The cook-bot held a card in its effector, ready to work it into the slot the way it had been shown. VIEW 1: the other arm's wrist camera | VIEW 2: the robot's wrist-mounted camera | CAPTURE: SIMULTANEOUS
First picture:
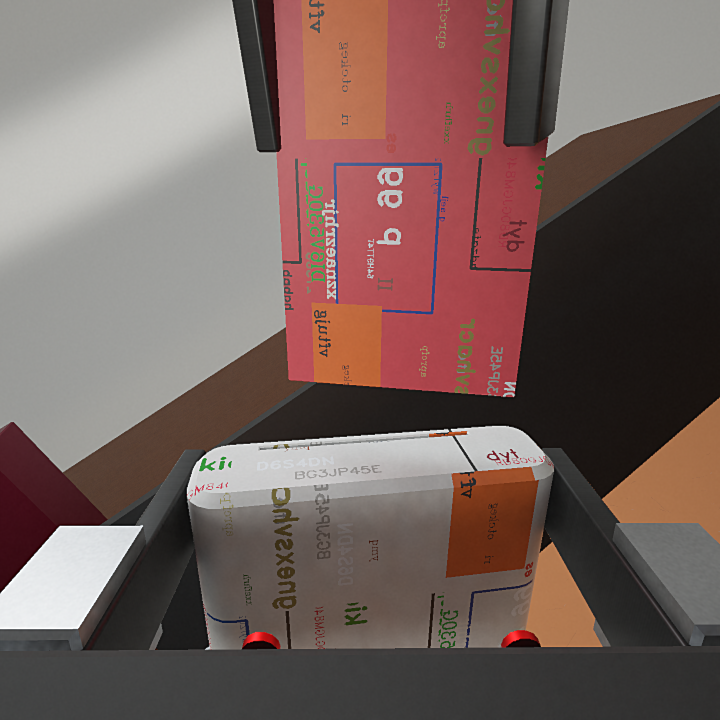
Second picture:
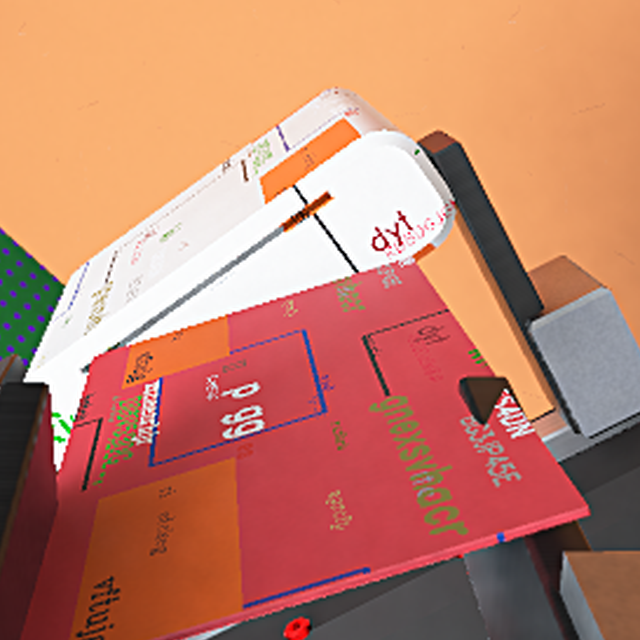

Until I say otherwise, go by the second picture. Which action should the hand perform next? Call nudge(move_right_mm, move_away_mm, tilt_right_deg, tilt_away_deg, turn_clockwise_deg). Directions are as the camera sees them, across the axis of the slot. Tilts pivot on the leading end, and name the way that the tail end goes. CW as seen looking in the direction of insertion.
nudge(-7.7, 0.2, 0, 0, -19)
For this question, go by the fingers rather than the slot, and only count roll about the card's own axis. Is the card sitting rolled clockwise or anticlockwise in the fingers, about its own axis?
Anticlockwise
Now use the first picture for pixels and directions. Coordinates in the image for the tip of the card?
(397, 387)
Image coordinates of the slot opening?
(367, 440)
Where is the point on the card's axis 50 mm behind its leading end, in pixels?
(405, 162)
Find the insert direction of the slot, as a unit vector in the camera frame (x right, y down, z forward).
[0.00, 0.93, 0.36]
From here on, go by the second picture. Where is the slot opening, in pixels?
(205, 284)
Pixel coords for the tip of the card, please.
(252, 308)
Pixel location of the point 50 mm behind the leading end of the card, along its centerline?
(268, 434)
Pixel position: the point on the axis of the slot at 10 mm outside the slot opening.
(204, 301)
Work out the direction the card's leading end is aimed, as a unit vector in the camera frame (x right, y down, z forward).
[-0.02, -0.18, 0.98]
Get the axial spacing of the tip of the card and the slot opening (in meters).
0.0162 m
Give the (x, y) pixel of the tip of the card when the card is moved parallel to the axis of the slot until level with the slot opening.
(248, 281)
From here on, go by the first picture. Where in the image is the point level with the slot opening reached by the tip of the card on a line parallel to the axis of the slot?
(395, 446)
